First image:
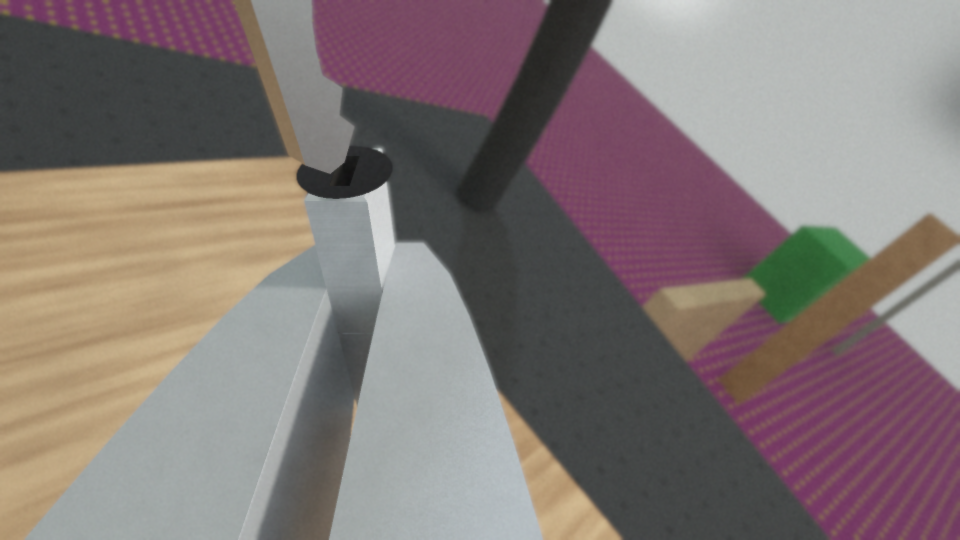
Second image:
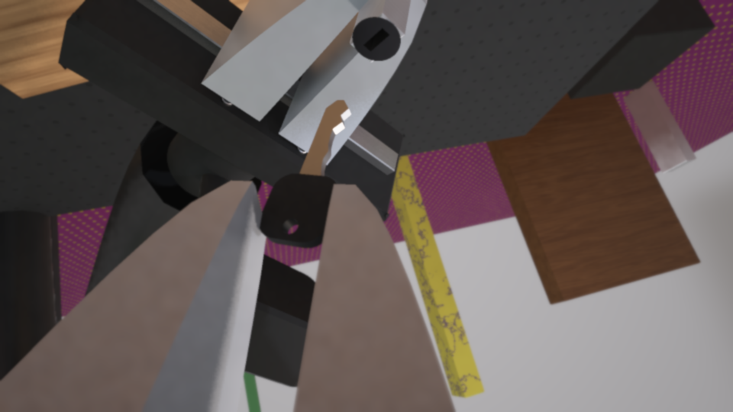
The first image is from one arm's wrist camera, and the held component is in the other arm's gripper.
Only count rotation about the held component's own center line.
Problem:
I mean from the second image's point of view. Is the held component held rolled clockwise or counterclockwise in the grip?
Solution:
Counterclockwise

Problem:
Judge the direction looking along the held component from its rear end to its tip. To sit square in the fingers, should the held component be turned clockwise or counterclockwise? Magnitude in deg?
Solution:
Clockwise, 16°

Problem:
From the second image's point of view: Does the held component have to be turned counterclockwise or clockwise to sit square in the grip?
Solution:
Clockwise

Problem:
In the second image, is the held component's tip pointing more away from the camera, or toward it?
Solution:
Away

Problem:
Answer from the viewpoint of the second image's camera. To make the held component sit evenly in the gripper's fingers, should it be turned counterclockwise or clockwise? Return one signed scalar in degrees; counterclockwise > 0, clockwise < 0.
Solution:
-16
